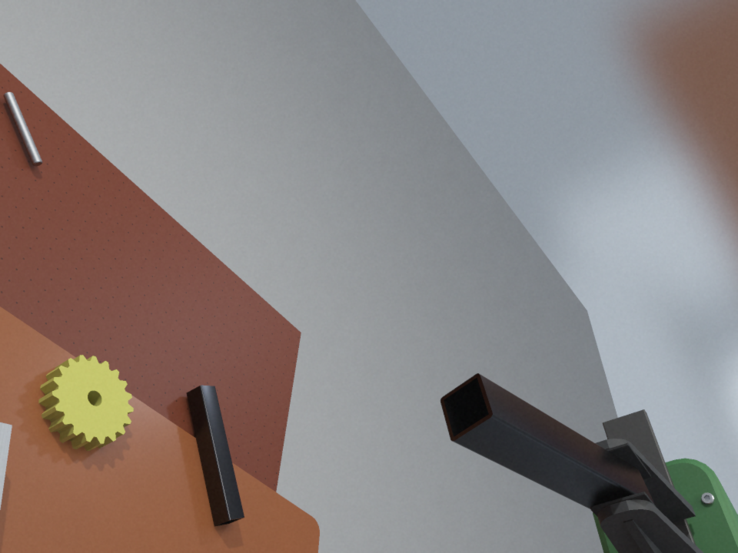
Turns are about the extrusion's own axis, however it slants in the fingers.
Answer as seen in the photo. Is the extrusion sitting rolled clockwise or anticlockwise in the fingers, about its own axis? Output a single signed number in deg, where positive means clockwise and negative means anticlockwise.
-7
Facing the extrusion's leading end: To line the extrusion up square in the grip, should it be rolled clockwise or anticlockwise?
clockwise
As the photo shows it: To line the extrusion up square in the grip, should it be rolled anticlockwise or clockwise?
clockwise
